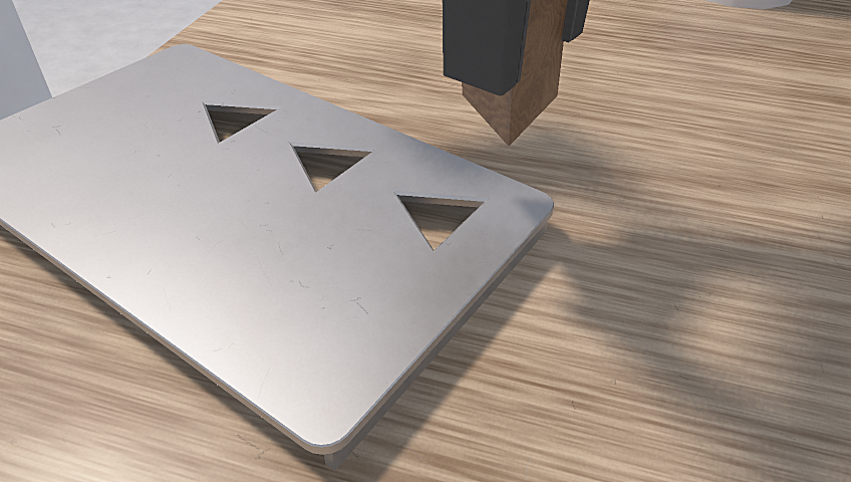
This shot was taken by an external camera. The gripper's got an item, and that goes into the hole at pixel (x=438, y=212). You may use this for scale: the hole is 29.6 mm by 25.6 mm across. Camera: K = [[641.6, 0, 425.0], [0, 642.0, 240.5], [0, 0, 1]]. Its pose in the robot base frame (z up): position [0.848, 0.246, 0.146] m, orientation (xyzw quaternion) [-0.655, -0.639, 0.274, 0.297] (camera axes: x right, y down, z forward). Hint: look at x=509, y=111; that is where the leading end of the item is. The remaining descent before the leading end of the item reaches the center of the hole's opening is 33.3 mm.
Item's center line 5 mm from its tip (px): x=509, y=97
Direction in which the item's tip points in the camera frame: [0.05, 0.69, 0.72]
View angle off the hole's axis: 50°
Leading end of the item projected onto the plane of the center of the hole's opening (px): x=498, y=198
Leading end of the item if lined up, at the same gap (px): x=442, y=123

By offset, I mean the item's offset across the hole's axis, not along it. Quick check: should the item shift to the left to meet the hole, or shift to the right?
It should shift to the left.

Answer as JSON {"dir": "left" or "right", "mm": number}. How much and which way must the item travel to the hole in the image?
{"dir": "left", "mm": 19.1}

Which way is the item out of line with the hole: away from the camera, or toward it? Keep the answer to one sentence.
It is out of line away from the camera.

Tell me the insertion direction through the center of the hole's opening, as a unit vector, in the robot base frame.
[0.00, 0.00, -1.00]

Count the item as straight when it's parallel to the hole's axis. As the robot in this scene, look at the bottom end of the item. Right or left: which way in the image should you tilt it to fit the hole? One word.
left

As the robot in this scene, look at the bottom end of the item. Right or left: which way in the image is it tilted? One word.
right

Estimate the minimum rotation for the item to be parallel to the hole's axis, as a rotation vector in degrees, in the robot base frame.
[-4, -4, 0]

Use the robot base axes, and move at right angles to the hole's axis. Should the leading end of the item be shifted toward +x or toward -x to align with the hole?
+x

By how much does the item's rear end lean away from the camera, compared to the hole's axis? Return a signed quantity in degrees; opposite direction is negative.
-4

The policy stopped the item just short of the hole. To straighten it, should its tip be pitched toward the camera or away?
Its tip should be pitched toward the camera.
